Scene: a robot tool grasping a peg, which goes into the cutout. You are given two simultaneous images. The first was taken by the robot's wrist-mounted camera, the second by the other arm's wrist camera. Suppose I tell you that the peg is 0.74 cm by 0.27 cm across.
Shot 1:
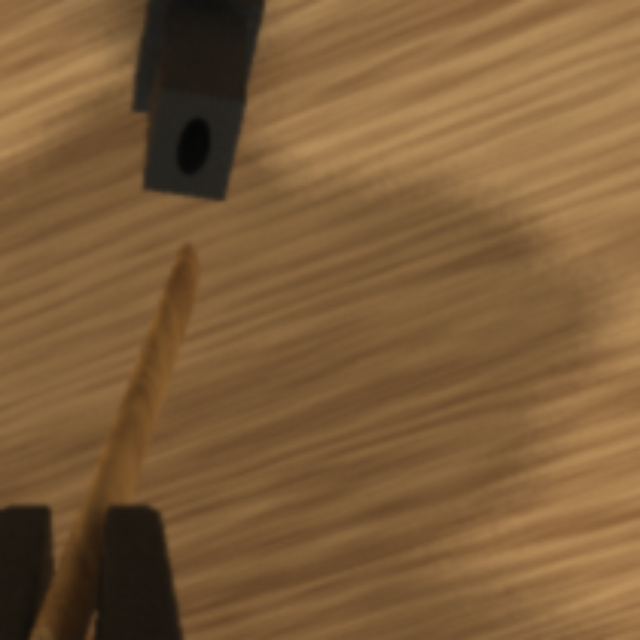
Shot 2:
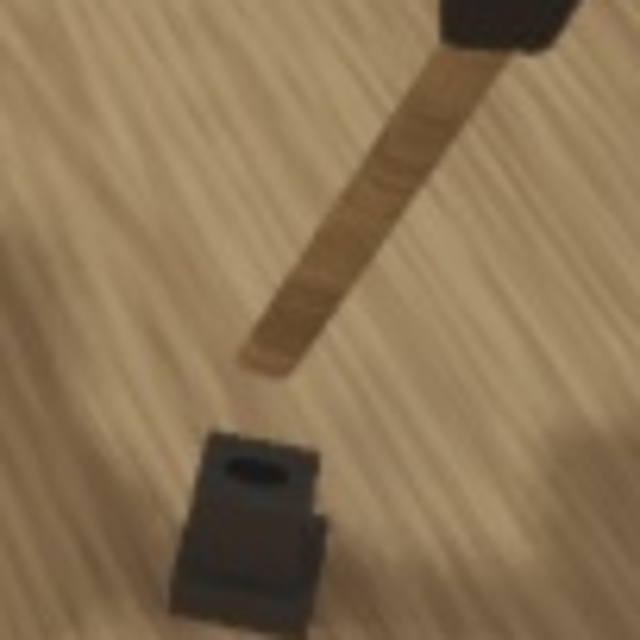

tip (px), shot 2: (261, 369)

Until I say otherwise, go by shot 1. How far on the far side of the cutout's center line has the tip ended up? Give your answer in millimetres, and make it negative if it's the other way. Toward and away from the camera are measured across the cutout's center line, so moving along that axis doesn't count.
+0.4
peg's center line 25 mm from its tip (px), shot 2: (353, 232)
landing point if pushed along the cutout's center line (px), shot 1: (192, 149)

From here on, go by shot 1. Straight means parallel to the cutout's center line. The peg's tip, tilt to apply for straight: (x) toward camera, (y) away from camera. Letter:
x
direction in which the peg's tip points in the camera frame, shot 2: [-0.36, 0.59, 0.72]
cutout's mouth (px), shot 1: (193, 146)
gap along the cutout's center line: 22.3 mm
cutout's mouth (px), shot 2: (256, 472)
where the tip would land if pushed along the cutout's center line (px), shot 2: (253, 470)

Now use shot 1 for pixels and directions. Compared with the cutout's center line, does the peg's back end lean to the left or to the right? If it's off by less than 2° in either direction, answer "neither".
left

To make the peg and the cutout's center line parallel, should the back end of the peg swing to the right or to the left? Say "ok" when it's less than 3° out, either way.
right
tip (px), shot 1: (187, 275)
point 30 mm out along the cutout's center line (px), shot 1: (187, 321)

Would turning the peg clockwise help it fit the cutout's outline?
Yes.

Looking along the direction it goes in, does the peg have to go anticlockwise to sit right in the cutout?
No

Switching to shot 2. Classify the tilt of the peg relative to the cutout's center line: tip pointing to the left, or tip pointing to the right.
left

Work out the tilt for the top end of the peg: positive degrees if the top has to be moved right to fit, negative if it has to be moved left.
-20°
